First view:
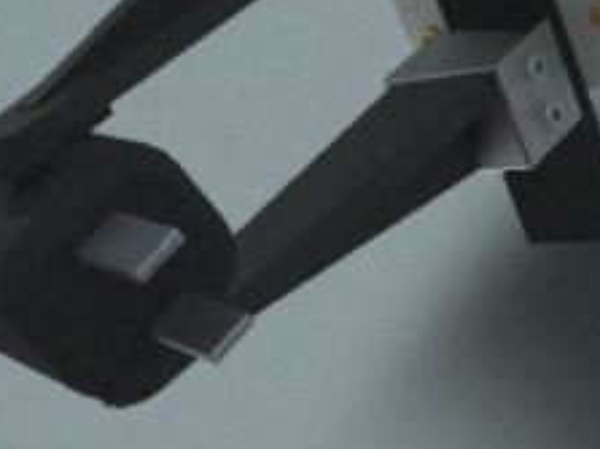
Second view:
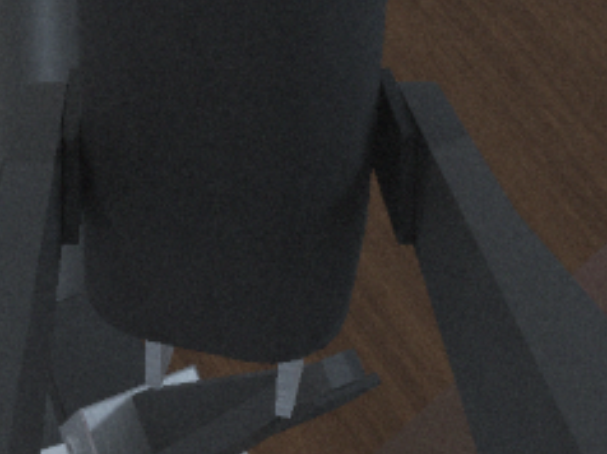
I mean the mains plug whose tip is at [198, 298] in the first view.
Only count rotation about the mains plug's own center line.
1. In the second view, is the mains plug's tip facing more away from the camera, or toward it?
away

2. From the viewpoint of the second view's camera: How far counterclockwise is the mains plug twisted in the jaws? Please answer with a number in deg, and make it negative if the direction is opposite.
-15
